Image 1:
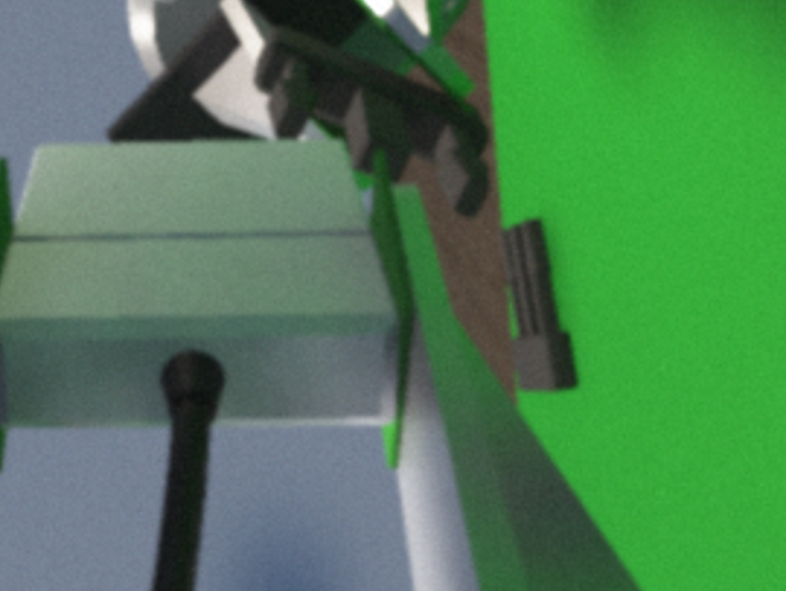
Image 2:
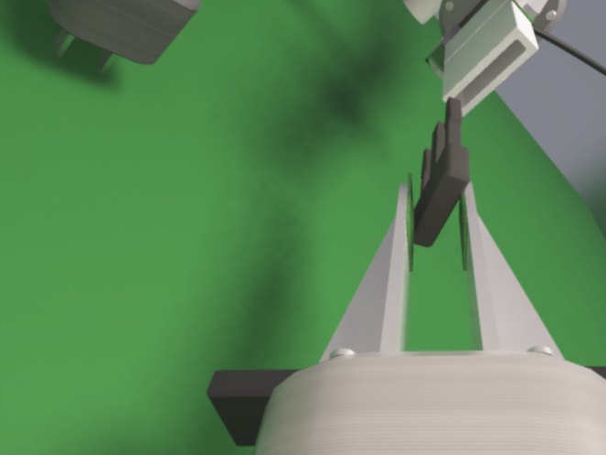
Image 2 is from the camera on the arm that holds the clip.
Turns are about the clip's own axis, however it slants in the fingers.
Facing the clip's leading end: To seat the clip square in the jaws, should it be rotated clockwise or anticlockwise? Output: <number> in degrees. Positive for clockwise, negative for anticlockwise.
22
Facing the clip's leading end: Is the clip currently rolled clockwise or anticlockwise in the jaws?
Anticlockwise
